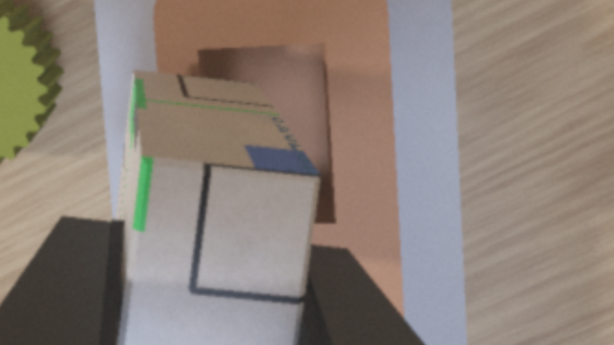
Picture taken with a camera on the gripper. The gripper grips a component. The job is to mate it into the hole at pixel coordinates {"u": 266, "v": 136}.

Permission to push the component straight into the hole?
Not yet. Swing the component's tail end 9.3° left and 3.3° farther from the camera, pivoting on its tip. Turn it 11.3° counterclockwise, as seen from its tail end. Move the component 14.5 mm right and 5.7 mm closer to the camera. Then guide it straight in.
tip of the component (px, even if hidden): (183, 165)
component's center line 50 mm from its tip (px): (214, 295)
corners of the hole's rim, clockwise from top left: (197, 49), (325, 43), (336, 223), (210, 226)
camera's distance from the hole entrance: 16.7 cm
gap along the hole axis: 5.8 mm
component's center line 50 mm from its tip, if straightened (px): (147, 309)
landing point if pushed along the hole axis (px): (186, 154)
